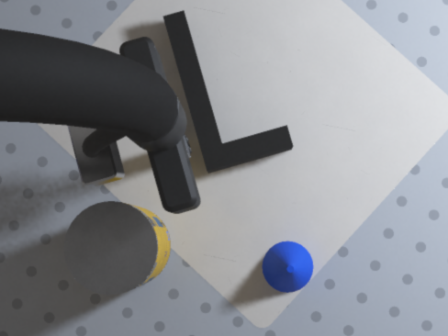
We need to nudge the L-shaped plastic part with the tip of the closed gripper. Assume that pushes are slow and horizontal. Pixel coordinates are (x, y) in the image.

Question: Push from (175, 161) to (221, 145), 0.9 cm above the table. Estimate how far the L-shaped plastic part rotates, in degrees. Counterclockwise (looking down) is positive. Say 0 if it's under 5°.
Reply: 18
